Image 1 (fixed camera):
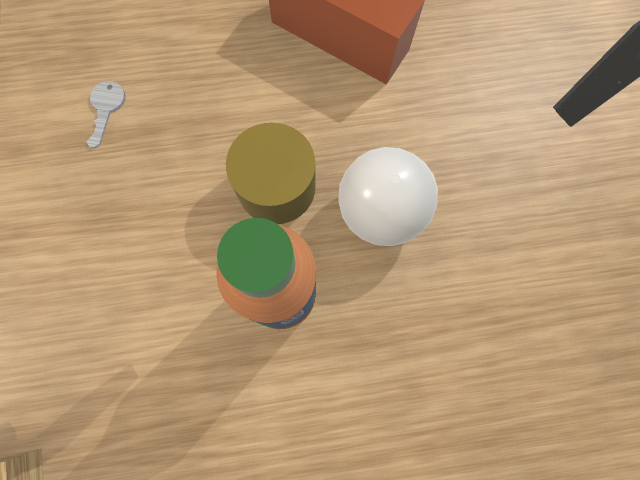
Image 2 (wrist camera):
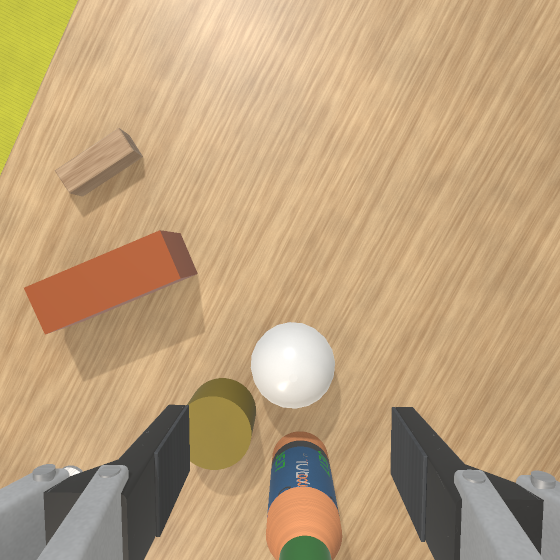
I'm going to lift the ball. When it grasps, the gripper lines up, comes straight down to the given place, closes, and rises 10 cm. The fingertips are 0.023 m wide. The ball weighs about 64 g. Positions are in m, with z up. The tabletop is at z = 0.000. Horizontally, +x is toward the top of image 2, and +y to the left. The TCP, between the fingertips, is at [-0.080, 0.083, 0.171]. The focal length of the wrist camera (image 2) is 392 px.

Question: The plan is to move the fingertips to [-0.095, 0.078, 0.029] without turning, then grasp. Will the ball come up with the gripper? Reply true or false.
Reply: true
